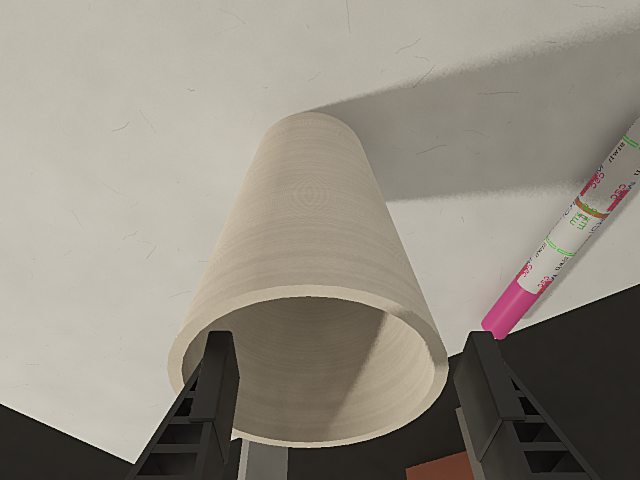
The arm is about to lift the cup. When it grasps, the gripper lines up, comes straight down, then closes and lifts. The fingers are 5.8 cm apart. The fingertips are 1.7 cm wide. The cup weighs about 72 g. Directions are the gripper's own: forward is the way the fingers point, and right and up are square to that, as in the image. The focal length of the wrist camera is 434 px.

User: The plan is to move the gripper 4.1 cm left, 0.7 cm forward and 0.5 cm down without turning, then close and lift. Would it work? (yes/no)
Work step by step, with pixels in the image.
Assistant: Open fingertips: (92, 343) and (302, 343)
Their height above the table: 10.3 cm
Way in: clear.
The fingers overlap it by 1.1 cm from their tips.
Width at the pads: 0.5 cm
Once gripped, the pads press on it head-on.
Weight: about 72 g
Center of mass: (309, 239), 3.3 cm horizontally from the middle of where it's gripped
The pads can hold that.
Answer: yes

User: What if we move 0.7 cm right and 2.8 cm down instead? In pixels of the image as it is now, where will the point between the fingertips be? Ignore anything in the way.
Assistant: (367, 411)

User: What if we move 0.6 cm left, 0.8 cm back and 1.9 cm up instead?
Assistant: (329, 335)
